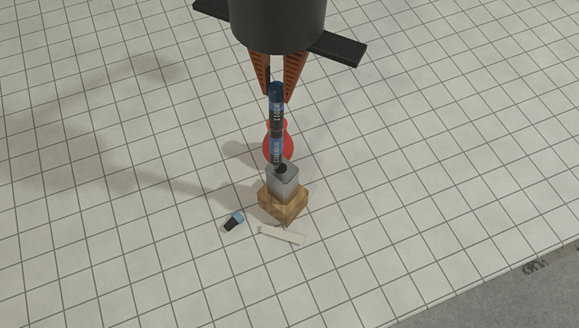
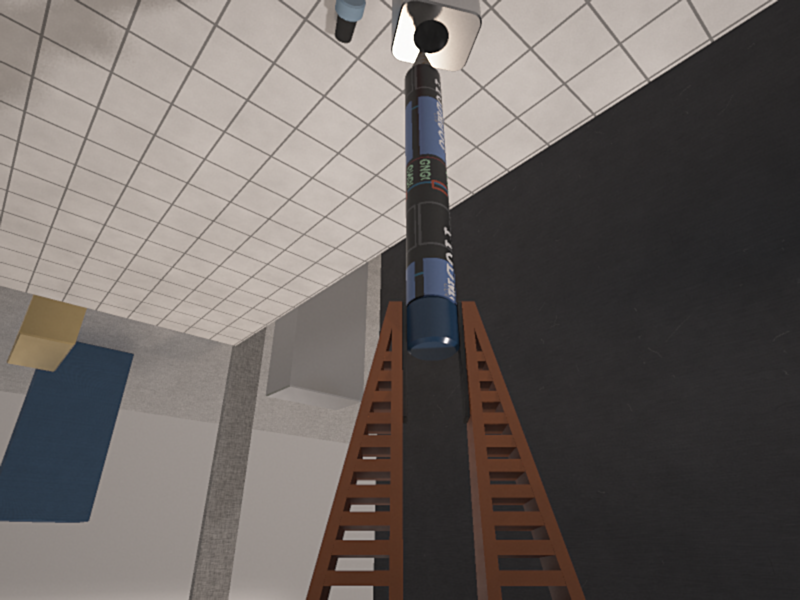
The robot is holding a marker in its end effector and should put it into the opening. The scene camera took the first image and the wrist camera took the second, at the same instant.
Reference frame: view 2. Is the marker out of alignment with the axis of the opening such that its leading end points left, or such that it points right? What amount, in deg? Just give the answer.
0°
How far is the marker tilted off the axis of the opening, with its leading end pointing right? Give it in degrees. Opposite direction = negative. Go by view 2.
0
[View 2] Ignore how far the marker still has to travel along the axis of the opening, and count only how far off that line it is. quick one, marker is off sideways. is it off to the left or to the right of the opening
to the left
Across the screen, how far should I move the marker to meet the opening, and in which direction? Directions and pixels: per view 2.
4.2 mm to the right
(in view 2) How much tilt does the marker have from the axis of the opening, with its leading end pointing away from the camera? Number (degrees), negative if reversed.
+4
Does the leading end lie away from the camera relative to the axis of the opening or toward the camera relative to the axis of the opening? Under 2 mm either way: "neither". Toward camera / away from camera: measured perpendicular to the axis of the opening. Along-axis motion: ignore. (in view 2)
Away
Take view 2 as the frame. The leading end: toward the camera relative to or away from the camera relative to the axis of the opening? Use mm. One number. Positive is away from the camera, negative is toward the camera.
+4.5
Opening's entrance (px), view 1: x=280, y=168
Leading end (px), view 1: x=275, y=169
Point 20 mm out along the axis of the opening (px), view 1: x=280, y=159
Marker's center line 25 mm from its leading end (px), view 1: x=275, y=157
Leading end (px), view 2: x=421, y=49
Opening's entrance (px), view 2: x=430, y=37
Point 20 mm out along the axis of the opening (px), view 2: x=432, y=69
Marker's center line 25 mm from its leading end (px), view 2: x=422, y=87
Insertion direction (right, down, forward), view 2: [0.00, -0.89, 0.45]
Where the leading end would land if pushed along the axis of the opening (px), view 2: x=421, y=48
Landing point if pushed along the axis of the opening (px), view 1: x=275, y=170
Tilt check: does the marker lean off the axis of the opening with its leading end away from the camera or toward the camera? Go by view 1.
Toward
